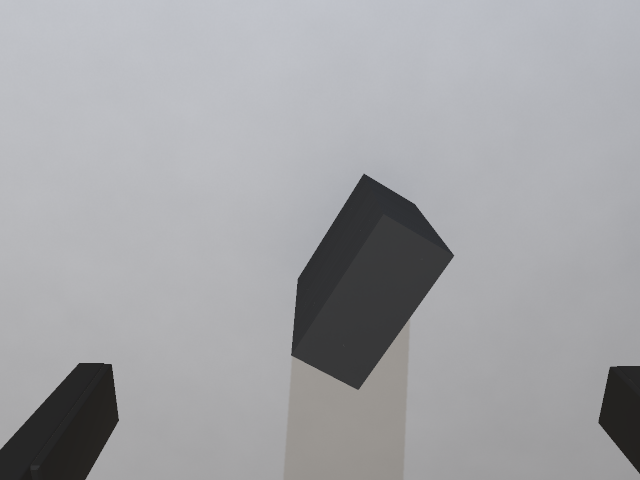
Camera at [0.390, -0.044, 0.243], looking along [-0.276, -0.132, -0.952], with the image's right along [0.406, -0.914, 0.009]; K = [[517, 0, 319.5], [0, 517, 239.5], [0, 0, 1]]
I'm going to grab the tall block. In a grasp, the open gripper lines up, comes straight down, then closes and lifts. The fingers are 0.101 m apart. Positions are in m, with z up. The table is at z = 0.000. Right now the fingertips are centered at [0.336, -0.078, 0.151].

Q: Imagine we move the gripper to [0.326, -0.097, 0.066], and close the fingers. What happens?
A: It's held firmly, and lifts cleanly.

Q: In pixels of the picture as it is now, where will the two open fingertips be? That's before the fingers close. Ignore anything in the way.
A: [241, 297] and [512, 299]

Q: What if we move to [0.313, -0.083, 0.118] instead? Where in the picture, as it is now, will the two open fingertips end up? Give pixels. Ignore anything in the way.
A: [150, 394] and [509, 395]

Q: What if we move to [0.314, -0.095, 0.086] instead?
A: [216, 347] and [510, 349]

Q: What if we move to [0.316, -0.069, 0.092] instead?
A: [139, 324] and [450, 326]
